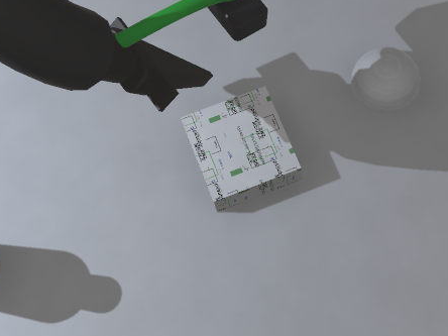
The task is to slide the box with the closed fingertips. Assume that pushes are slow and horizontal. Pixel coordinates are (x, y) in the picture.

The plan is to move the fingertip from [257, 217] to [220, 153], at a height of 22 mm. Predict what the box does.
It slides, and turns clockwise by about 25° (seen from above).
